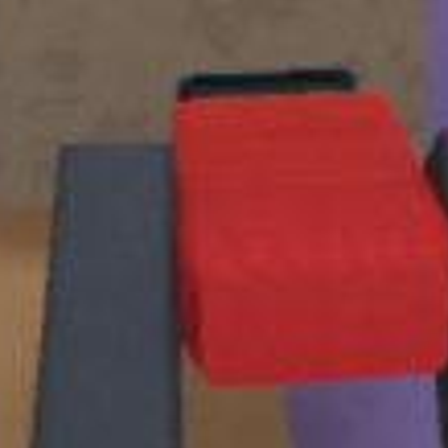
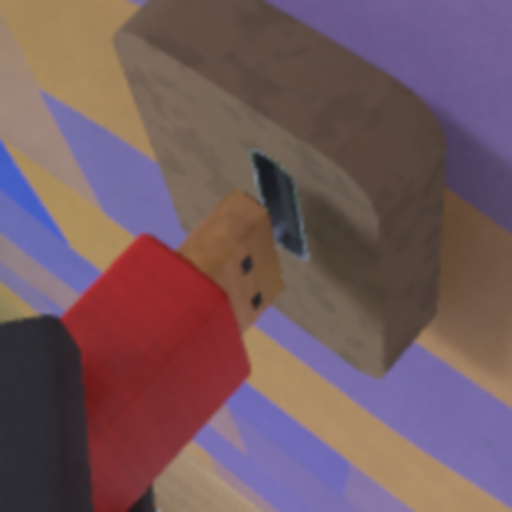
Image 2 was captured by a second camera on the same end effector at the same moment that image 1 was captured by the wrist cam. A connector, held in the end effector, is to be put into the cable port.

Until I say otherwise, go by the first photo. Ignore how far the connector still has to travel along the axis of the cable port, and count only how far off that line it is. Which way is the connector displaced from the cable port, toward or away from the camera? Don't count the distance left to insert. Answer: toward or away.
away
